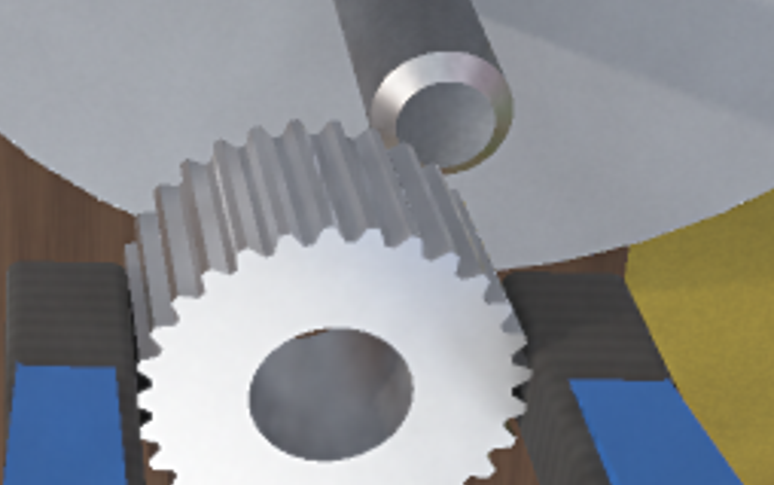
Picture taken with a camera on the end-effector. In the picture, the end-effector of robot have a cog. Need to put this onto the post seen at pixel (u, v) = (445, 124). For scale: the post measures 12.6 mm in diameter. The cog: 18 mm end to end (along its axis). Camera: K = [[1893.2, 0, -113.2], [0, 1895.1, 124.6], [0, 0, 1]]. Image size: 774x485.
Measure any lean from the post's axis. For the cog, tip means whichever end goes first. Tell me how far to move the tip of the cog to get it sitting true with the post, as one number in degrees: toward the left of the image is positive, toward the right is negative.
-3°
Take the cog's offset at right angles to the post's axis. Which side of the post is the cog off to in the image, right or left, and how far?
Left, 15.7 mm
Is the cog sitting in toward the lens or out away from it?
out
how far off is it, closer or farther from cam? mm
farther, 5.6 mm
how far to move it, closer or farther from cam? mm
closer, 5.6 mm
